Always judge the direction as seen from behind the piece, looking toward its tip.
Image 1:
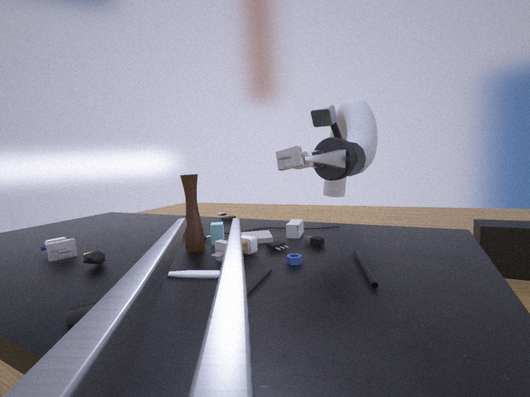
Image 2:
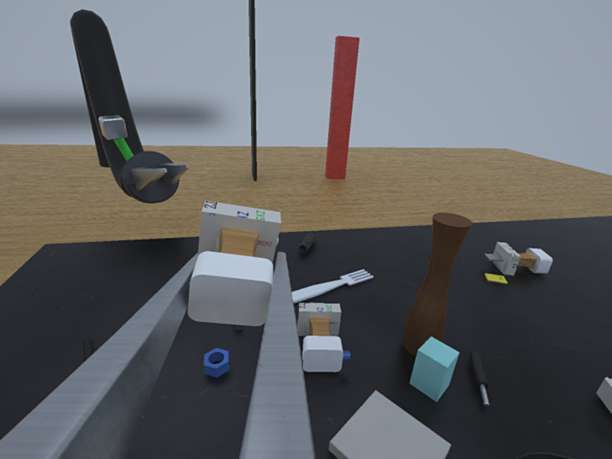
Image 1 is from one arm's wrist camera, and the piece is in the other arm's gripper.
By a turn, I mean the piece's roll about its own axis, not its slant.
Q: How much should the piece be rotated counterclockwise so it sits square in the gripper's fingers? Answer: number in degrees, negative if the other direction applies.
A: 13
